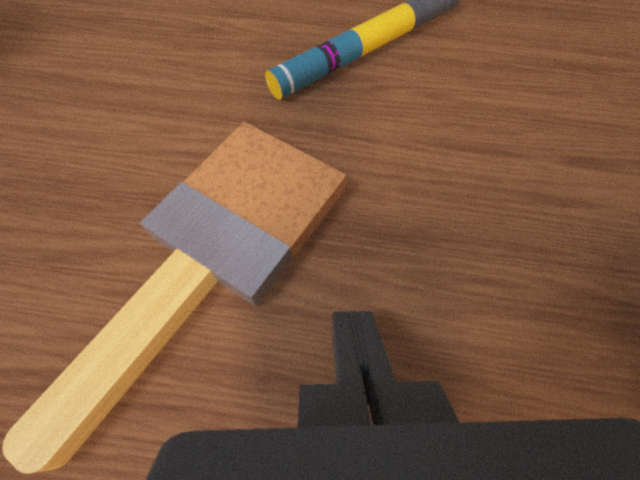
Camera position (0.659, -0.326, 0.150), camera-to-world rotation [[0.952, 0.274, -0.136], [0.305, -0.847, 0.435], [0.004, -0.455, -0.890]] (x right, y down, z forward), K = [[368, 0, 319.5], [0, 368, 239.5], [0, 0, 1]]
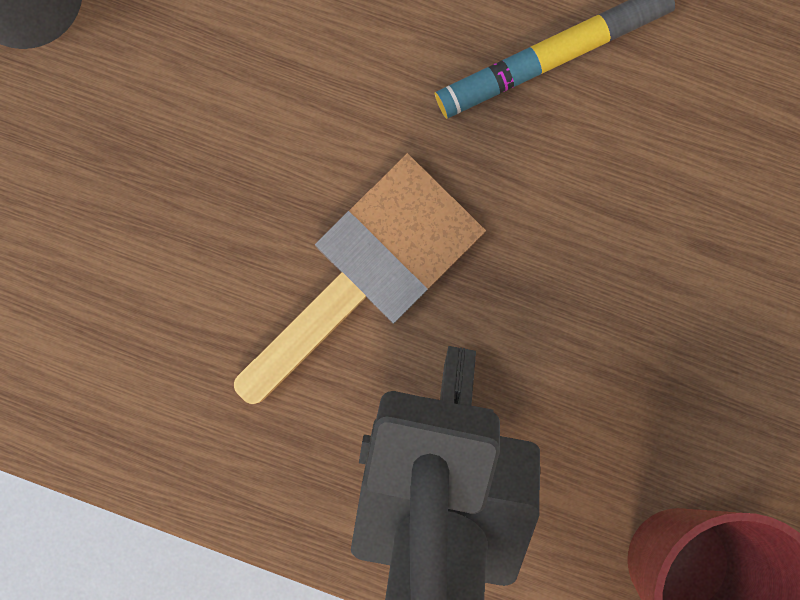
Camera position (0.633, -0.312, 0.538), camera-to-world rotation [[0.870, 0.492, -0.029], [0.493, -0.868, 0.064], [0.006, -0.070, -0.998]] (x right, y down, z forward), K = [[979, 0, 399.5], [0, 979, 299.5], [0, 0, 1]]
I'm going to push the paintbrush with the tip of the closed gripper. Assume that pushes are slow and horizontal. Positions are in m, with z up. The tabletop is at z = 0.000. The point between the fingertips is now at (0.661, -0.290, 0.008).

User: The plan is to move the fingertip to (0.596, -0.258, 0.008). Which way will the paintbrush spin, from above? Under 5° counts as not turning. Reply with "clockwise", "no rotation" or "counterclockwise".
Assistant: counterclockwise
